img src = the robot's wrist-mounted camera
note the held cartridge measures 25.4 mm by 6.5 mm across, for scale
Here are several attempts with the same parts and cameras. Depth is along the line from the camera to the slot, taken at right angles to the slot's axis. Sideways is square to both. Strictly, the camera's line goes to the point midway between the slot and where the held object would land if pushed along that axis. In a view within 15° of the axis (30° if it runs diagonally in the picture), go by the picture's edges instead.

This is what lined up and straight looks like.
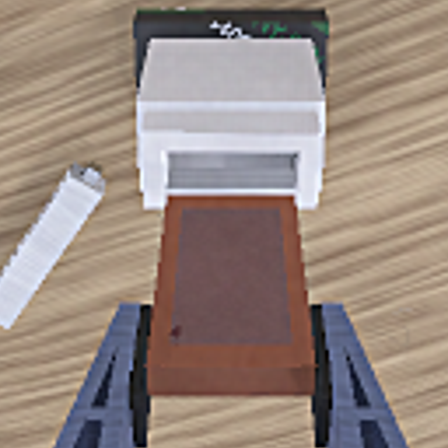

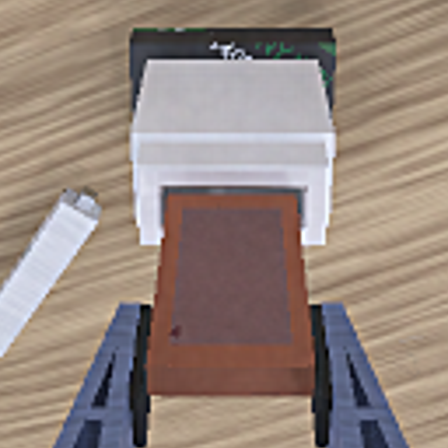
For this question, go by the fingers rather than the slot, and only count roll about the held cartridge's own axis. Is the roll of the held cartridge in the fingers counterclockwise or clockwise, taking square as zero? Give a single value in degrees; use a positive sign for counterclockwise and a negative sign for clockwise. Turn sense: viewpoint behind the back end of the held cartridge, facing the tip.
0

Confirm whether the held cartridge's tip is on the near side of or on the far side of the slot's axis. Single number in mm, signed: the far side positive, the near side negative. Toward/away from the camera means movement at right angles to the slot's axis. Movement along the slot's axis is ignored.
0

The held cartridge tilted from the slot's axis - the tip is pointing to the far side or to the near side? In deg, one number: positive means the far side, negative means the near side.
0
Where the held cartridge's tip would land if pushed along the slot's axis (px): [231, 208]

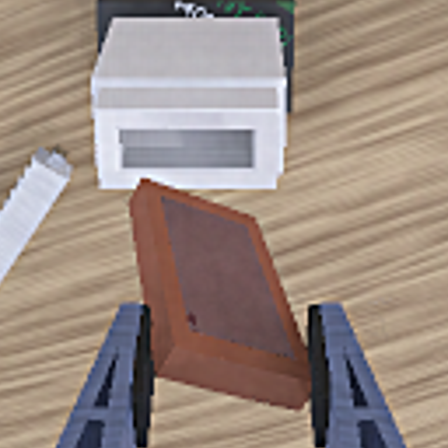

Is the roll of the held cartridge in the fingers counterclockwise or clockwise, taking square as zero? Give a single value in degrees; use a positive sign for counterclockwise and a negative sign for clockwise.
-28

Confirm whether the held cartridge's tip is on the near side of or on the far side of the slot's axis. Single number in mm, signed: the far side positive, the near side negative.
7
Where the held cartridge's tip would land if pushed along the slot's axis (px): [195, 179]

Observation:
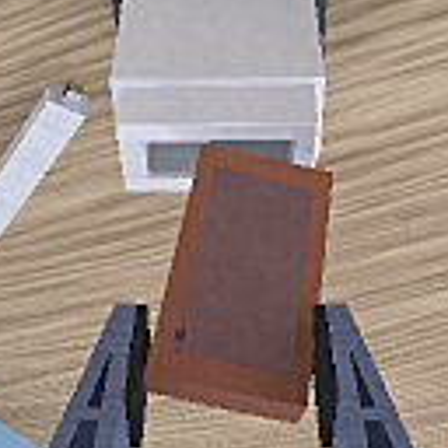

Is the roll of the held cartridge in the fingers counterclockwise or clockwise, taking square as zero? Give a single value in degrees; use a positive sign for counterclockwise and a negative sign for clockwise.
-10

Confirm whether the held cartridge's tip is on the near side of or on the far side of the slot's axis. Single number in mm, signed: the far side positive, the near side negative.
0

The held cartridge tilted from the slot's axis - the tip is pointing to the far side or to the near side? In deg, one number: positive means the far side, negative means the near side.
0
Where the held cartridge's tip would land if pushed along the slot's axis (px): [264, 158]

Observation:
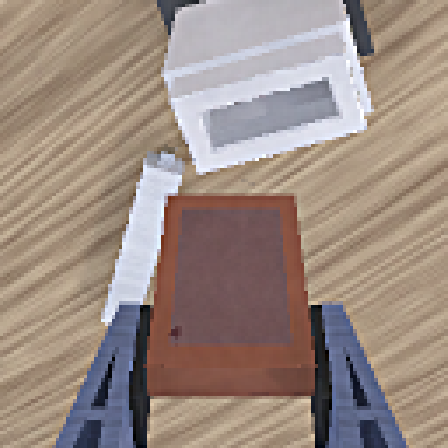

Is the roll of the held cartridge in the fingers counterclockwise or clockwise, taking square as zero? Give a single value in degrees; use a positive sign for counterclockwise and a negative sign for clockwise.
0

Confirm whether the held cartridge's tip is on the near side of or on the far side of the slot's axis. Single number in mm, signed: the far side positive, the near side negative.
12

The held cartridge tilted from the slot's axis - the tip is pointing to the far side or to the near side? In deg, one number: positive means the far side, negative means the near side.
2
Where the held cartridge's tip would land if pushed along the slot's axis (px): [233, 164]

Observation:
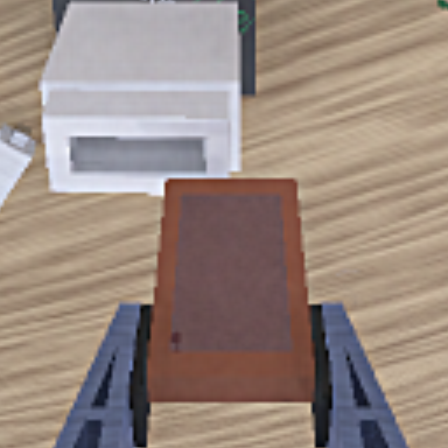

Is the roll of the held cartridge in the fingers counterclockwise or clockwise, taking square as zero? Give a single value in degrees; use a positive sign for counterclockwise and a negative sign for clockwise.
0

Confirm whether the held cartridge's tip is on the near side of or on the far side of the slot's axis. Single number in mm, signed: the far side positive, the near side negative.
0

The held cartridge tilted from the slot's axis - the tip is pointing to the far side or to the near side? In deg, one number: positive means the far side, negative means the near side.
0
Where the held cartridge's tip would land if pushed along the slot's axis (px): [231, 167]

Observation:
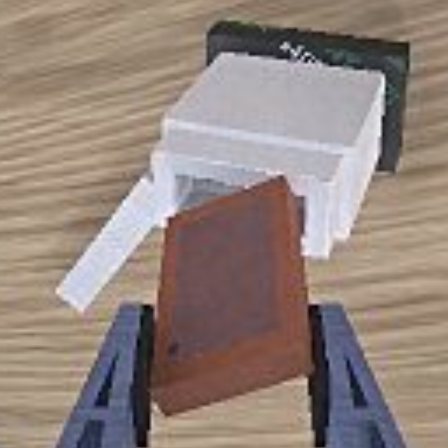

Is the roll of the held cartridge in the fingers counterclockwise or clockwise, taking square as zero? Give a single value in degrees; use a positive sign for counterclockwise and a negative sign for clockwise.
24

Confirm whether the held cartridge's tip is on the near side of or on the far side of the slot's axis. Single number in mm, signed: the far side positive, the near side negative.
-2

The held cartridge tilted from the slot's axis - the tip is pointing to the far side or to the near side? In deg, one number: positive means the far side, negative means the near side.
9
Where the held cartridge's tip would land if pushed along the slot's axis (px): [238, 197]

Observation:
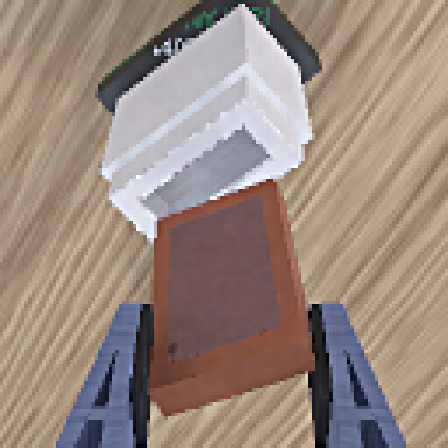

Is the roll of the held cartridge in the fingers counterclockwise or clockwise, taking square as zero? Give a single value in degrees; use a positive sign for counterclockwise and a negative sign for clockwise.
22

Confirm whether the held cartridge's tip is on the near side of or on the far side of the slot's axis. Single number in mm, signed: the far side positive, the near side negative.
2

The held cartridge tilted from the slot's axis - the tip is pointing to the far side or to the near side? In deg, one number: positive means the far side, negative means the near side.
1
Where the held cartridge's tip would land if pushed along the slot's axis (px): [220, 187]
